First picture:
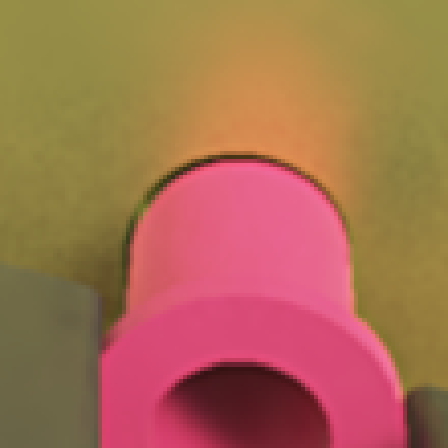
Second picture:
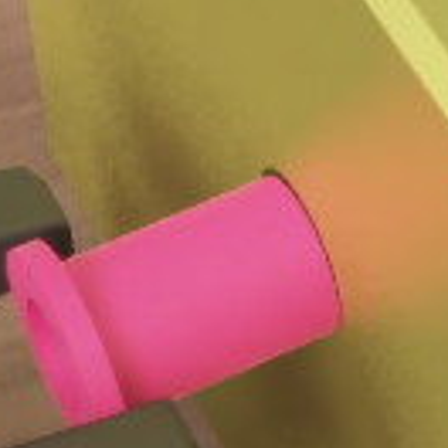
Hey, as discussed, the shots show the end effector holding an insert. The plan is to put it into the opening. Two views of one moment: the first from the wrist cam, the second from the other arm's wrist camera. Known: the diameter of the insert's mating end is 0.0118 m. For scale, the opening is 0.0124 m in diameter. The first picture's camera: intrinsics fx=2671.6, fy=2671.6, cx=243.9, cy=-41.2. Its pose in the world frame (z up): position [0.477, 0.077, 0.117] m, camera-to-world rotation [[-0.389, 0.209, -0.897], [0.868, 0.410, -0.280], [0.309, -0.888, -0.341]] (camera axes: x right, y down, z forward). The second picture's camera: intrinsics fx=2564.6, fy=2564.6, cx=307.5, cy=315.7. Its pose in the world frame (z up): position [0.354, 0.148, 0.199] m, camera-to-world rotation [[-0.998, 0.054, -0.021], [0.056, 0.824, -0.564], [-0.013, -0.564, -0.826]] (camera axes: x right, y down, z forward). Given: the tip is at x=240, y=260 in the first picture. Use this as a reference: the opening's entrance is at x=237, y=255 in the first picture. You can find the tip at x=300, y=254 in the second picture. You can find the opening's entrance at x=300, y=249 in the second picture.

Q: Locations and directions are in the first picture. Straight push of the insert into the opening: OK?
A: Yes. It's lined up and straight, so slide it straight in.
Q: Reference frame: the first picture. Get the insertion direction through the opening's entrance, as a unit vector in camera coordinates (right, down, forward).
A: [0.00, -0.36, 0.93]
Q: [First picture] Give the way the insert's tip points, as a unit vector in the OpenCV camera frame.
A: [0.00, -0.36, 0.93]
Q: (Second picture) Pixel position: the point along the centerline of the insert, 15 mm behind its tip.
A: x=104, y=337
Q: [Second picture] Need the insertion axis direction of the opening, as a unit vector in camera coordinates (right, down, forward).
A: [0.89, -0.39, 0.25]
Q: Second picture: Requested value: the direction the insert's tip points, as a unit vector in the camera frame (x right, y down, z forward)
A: [0.89, -0.38, 0.25]
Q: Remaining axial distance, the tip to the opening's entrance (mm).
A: 0 mm
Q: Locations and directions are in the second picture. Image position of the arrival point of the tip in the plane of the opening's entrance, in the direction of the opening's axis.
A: x=302, y=253
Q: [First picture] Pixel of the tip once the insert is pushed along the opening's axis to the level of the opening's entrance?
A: x=240, y=258
